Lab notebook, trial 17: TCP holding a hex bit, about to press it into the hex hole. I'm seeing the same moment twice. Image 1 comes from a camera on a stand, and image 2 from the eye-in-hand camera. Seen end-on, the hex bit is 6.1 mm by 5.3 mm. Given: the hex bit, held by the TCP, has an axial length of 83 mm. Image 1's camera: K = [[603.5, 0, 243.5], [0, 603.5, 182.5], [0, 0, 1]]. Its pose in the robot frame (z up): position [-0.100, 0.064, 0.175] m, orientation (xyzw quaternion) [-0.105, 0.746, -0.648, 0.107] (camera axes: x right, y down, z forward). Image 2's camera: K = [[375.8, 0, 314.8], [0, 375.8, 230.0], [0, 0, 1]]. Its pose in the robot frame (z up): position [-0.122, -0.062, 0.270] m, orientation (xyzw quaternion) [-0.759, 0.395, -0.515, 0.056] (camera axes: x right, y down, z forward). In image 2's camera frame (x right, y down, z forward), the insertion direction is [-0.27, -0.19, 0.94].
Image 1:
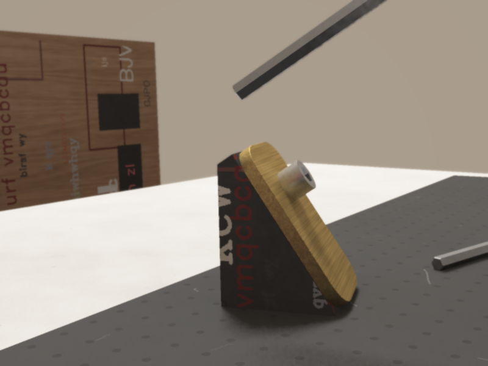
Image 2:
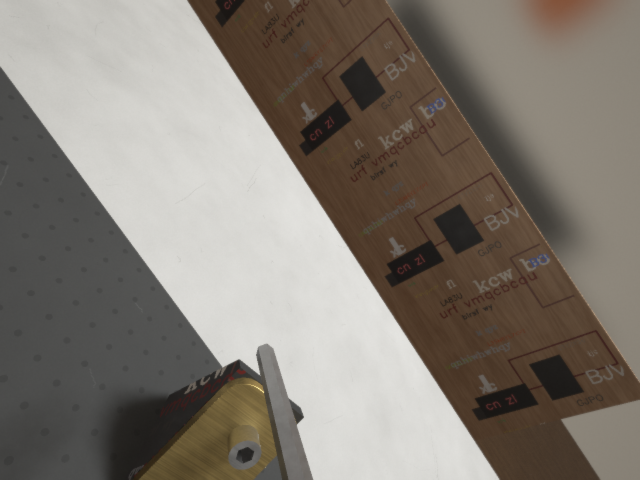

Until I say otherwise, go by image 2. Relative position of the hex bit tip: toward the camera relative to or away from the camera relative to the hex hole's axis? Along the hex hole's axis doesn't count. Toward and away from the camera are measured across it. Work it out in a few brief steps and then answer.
Image 2: tip at (264, 351), hex hole at (245, 455)
Image 1: tip at (237, 93), hex hole at (306, 174)
Let g be the gap along the axis, d the offset away from image 2's camera, and s the offset to the right in image 2
s ≈ 13.0 mm
In image 2 it looks -28.7 mm out along the axis: 0.66 g + 0.75 d - 0.05 s = -28.7
In image 1 it looks -4.3 mm out along the axis: 0.97 g + 0.19 d + 0.14 s = -4.3
Solving: g = 1.2 mm, d = -38.5 mm
So: toward
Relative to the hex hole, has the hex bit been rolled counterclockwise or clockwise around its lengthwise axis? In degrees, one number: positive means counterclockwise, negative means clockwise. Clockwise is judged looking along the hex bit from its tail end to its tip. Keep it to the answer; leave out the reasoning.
2
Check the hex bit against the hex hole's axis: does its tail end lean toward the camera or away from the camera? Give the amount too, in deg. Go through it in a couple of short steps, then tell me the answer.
If it were straight, the hex bit would be seen about 30° from end-on
It's seen about 30° from end-on
Its tail end leans 30 - 30 = 0°
So: 0°
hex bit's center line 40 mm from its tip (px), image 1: (345, 17)
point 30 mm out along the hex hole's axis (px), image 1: (379, 126)
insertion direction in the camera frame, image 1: [-0.79, 0.52, 0.32]
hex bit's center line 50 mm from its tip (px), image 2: (294, 468)
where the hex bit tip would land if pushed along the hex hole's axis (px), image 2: (264, 349)
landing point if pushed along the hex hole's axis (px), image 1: (234, 95)
